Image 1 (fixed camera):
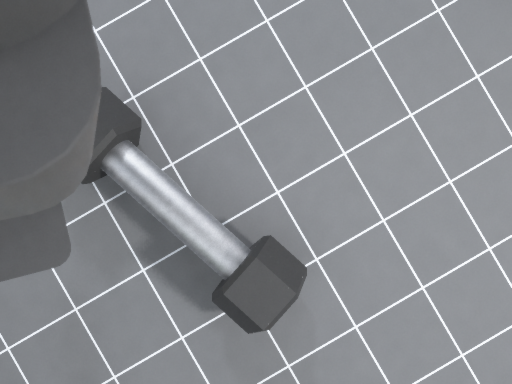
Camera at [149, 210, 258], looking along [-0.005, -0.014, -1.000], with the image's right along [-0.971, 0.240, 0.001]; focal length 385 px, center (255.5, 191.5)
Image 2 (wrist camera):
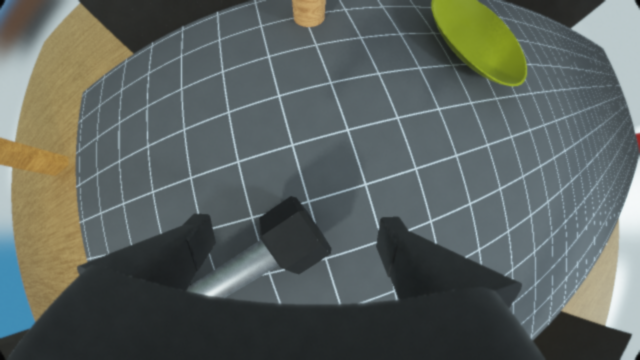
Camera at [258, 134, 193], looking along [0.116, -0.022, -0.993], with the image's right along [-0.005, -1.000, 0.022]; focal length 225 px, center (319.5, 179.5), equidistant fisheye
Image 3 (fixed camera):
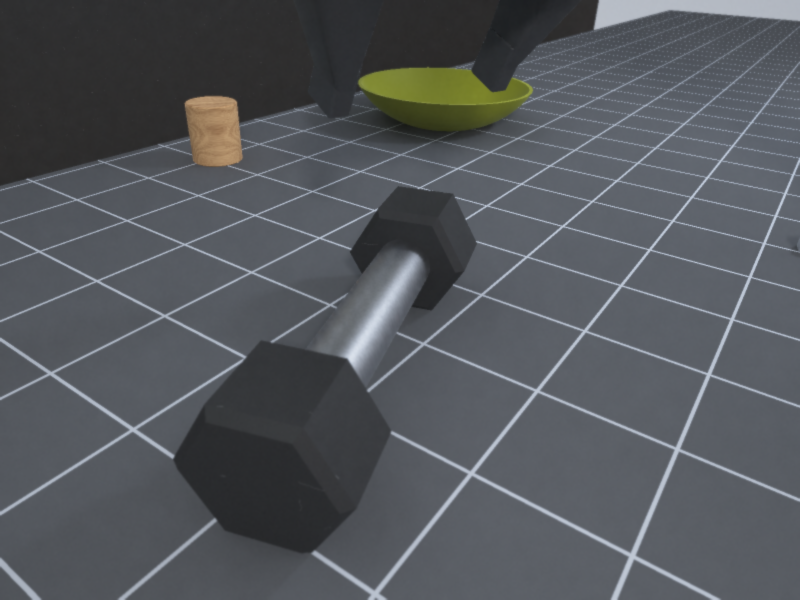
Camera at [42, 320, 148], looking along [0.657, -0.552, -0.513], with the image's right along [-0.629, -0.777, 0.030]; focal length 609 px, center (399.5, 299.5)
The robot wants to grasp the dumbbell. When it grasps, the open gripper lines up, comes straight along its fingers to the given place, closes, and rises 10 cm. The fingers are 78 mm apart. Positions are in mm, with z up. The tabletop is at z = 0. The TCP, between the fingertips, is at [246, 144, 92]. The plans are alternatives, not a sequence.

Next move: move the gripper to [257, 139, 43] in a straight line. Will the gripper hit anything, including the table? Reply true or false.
false

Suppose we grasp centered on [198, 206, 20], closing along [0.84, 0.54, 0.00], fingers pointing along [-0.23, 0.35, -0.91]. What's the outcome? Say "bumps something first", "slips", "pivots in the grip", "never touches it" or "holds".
holds

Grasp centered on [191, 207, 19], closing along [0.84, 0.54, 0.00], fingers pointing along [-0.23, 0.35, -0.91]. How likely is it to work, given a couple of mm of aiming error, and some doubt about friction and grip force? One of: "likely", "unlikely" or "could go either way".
likely

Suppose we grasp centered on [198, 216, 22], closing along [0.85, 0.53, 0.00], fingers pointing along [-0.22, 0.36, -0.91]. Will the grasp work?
Yes.

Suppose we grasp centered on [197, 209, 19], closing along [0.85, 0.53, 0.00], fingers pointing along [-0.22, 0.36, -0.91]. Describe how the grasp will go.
It's held firmly, and lifts cleanly.

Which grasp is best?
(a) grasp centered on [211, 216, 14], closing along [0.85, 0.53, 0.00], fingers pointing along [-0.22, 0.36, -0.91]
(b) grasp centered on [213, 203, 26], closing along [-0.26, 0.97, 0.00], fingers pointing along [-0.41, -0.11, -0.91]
(a)
